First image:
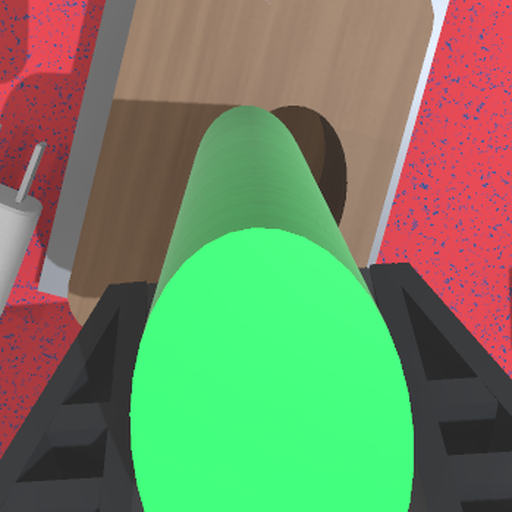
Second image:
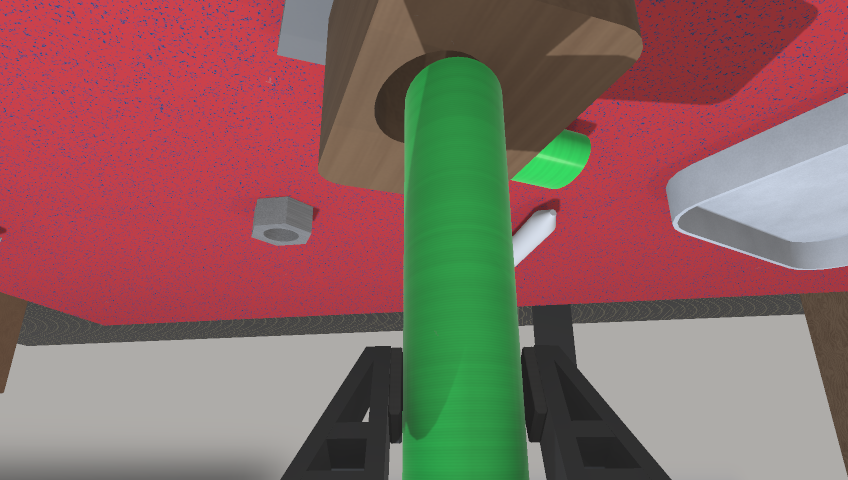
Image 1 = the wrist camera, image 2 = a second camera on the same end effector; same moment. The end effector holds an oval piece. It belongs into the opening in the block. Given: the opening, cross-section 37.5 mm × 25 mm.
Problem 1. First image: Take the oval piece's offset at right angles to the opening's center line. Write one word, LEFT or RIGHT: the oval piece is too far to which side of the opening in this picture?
LEFT

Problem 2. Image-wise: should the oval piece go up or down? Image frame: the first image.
Down

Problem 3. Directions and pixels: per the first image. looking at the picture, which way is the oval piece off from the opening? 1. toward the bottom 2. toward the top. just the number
2

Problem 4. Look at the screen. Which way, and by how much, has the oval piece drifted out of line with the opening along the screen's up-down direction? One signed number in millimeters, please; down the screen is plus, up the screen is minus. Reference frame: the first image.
-0.8 mm

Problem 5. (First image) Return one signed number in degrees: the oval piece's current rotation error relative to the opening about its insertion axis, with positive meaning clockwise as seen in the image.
-19
